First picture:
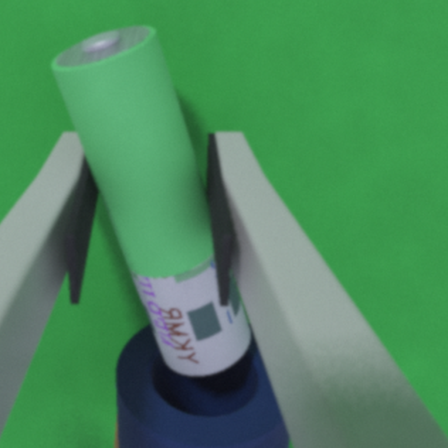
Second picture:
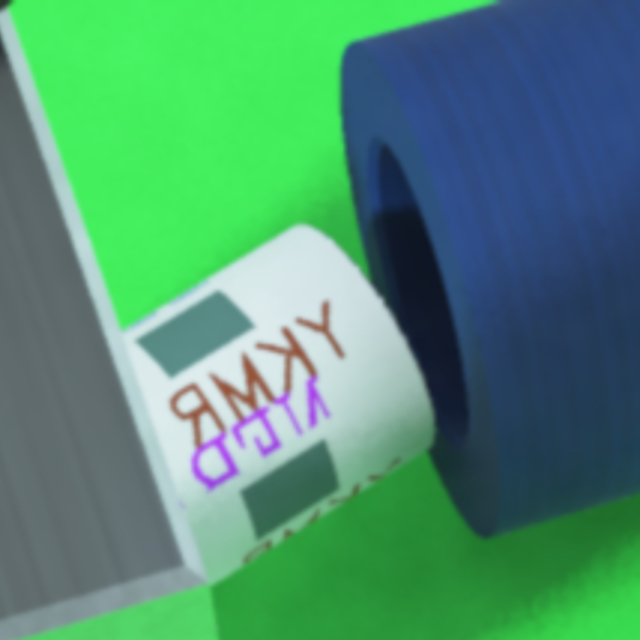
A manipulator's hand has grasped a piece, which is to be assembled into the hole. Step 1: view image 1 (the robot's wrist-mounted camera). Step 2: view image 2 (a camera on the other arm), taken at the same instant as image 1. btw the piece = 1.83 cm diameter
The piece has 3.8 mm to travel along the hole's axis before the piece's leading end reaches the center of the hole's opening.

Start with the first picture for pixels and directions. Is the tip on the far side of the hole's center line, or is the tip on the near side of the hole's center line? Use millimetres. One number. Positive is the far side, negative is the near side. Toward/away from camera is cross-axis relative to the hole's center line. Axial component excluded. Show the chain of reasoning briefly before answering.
The first picture: tip at (206, 342), hole at (204, 371)
The second picture: tip at (365, 336), hole at (417, 296)
Let g be the gap along the axis, d the offset away from the first picture's camera, and s the offset to the right in the first picture
s ≈ 0.2 mm
In the first picture it looks 5.6 mm out along the axis: 0.71 g + 0.7 d = 5.6
In the second picture it looks 4.4 mm out along the axis: 0.98 g + 0.16 d + 0.08 s = 4.4
Solving: g = 3.8 mm, d = 4.1 mm
=> 4.1

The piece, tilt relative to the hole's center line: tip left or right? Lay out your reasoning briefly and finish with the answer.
Tip at (206, 342)
50 mm back along its center line: (130, 125)
If it were straight, that would be at (214, 115)
The difference has a component of 84.0 px left
At about 5.81 px/mm, that's 84.0 / 5.81 = 14.5 mm
Its tail end leans asin(14.5 / 50) = 17° that way, so its tip points right
=> right
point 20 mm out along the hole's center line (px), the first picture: (207, 290)
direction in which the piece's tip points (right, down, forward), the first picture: [0.30, 0.88, 0.37]
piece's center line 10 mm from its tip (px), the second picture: (250, 407)
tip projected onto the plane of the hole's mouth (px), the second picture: (414, 322)
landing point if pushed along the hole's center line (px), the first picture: (205, 356)
